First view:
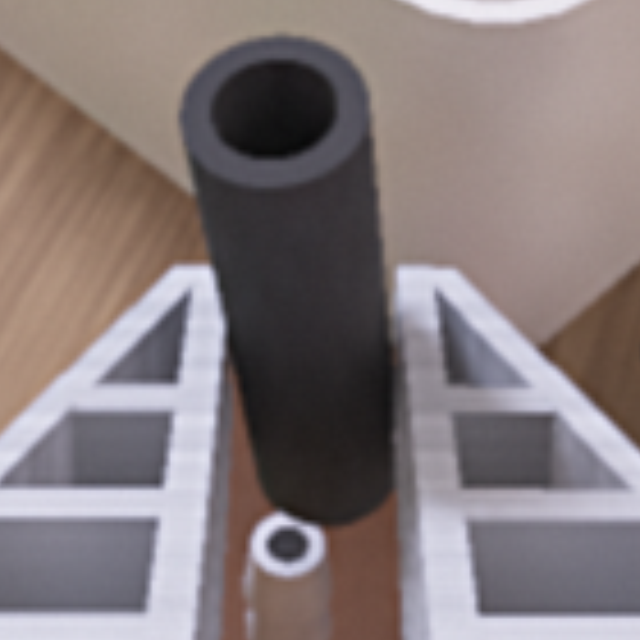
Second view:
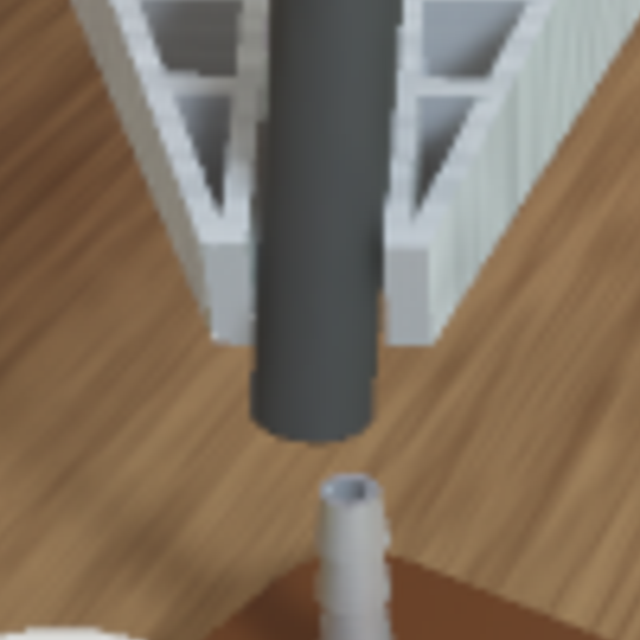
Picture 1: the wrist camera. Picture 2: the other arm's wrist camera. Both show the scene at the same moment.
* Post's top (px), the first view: (287, 544)
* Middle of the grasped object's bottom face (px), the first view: (328, 461)
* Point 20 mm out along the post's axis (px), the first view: (286, 378)
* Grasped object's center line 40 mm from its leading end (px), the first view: (278, 131)
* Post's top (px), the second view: (349, 490)
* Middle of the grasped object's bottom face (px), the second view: (311, 417)
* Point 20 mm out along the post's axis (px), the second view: (342, 300)
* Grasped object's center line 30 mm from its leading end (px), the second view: (331, 93)
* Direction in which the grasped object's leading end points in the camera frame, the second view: [-0.10, 0.90, 0.42]
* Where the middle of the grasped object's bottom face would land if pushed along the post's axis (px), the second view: (314, 498)
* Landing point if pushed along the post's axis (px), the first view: (327, 529)

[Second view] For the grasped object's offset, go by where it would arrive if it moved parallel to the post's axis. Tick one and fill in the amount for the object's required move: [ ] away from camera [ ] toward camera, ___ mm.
Away from camera, 1 mm

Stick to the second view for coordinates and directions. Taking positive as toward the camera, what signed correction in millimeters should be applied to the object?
-1 mm

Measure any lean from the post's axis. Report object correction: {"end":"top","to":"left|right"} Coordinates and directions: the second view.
{"end":"top","to":"left"}

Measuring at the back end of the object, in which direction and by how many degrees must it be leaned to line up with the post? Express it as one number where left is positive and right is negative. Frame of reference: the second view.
+5°

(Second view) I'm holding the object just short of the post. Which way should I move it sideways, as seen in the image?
Right.

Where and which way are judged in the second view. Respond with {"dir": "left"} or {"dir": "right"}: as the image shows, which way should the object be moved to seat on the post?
{"dir": "right"}

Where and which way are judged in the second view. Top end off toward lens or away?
away

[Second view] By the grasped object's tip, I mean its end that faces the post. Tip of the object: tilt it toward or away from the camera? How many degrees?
Away, 8°

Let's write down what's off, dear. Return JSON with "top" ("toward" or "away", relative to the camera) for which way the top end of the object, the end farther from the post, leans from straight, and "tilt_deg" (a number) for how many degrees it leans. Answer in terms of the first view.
{"top": "toward", "tilt_deg": 8}

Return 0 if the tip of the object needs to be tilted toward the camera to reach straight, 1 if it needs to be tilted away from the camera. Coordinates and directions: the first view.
0
